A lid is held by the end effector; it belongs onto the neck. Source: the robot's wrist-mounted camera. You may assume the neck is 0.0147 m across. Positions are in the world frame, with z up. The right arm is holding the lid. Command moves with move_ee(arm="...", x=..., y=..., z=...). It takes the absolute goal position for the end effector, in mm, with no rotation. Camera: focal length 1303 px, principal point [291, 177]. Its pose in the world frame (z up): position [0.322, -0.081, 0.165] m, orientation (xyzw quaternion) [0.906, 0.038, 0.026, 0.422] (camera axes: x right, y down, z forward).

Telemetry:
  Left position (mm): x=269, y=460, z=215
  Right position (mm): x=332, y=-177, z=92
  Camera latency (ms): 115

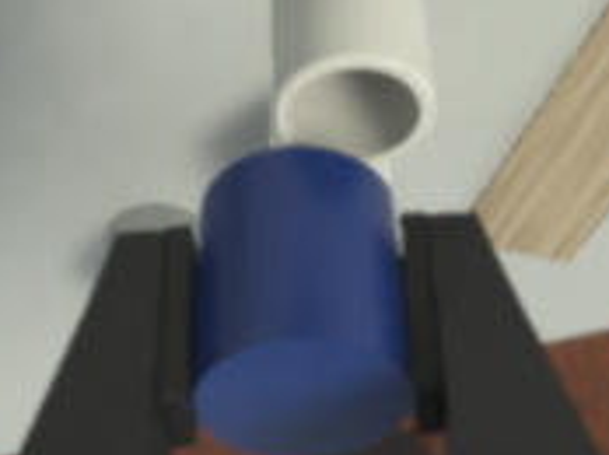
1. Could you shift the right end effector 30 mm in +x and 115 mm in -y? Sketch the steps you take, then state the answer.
Now at x=332, y=-177, z=92
Move by x=30, y=-115, z=0
x: 332 + 30 = 362
y: -177 - 115 = -292
z: 92 + 0 = 92
Final answer: move_ee(arm="right", x=362, y=-292, z=92)
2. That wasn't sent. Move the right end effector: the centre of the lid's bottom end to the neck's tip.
move_ee(arm="right", x=336, y=-165, z=91)
